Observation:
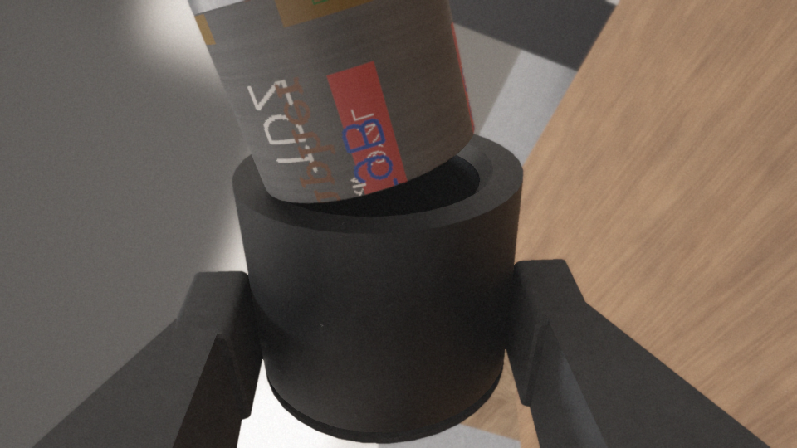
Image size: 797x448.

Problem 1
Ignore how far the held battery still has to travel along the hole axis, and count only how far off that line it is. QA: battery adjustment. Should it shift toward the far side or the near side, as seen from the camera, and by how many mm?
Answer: Far side, 4.7 mm

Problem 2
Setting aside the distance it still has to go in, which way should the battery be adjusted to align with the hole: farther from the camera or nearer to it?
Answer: Farther

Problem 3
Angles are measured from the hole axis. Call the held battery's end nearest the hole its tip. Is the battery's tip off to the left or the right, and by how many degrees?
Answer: The right, 14°

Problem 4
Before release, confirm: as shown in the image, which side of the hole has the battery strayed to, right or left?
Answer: Left

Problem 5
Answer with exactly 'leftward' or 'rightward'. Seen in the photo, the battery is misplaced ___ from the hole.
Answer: leftward

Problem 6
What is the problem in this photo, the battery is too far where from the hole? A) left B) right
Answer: A
